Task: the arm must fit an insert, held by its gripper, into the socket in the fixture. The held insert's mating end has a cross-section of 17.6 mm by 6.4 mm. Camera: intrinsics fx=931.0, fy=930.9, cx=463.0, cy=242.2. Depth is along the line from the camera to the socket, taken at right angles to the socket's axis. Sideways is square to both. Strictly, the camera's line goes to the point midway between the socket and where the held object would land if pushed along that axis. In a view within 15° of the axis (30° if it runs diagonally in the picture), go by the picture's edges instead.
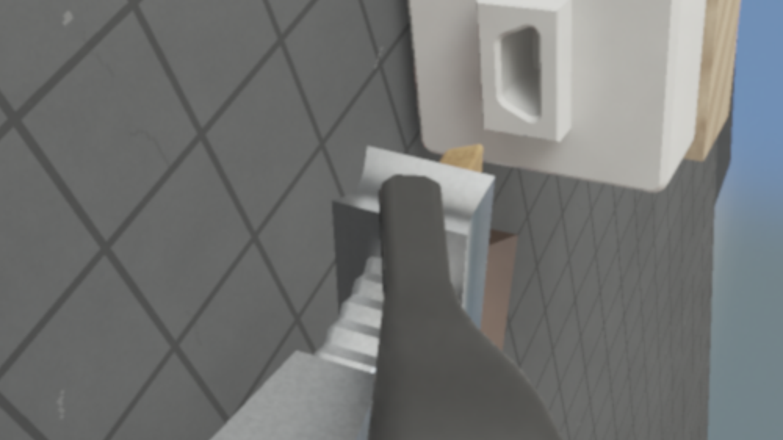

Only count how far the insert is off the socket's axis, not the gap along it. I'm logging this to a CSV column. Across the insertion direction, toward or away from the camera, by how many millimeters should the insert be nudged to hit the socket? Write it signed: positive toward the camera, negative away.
-5.8
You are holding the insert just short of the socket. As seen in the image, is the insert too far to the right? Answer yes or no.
Yes
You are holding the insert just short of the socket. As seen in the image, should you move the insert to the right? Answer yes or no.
No
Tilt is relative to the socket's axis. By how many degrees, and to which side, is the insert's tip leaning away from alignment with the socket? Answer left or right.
11 degrees, left
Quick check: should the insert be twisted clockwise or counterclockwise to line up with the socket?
counterclockwise
